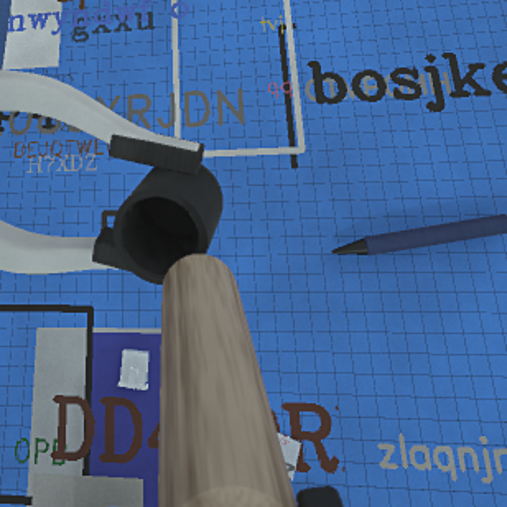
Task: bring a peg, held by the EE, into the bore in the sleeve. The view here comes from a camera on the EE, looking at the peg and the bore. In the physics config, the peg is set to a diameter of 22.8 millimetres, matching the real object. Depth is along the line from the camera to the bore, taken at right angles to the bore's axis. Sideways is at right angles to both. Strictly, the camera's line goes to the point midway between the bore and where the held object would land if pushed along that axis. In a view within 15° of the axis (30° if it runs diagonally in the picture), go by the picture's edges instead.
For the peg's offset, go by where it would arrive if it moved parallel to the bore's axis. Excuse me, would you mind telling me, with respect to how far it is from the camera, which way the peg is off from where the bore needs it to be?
Too far from the camera
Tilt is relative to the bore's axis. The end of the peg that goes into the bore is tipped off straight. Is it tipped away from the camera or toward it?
away
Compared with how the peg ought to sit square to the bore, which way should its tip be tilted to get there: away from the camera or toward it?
Toward it
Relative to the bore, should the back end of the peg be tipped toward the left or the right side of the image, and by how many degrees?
Toward the left side, 11 degrees
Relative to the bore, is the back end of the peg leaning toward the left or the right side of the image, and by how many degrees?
Toward the right side, 11 degrees
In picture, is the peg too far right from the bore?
Yes
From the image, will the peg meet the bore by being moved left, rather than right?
Yes
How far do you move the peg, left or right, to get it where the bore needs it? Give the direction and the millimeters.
17.8 mm left
